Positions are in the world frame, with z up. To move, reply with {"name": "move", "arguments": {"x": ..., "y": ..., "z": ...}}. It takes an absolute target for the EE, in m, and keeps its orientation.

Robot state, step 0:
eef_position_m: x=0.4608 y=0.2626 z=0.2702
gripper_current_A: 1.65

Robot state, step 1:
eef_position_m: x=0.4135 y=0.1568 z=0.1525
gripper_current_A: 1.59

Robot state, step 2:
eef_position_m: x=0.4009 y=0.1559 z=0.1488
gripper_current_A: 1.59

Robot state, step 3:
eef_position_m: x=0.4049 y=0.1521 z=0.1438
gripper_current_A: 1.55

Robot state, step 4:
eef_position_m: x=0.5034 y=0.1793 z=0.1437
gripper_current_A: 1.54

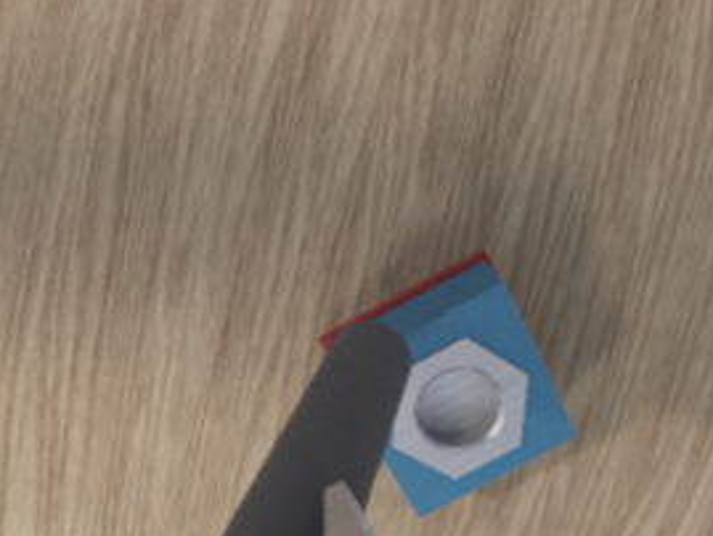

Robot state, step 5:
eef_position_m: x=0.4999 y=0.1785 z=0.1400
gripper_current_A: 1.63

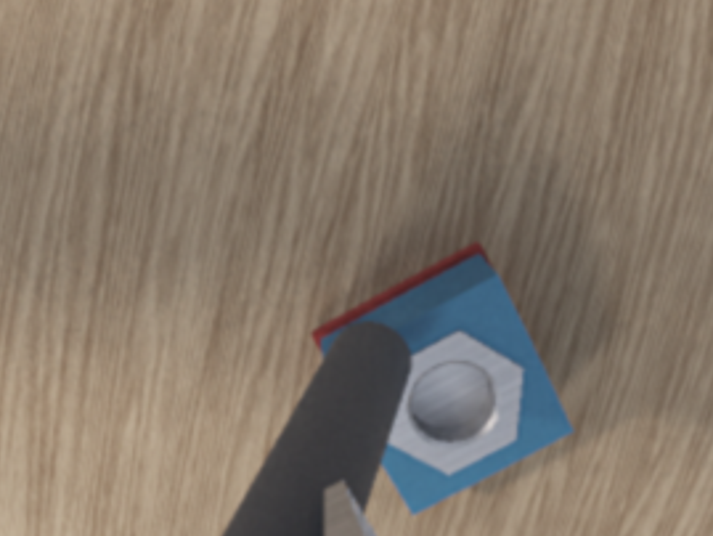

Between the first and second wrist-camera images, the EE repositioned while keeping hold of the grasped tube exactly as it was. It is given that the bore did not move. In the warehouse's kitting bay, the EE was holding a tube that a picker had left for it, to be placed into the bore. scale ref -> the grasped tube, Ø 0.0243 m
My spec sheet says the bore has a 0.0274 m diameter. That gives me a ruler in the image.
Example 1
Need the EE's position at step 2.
x=0.4009 y=0.1559 z=0.1488
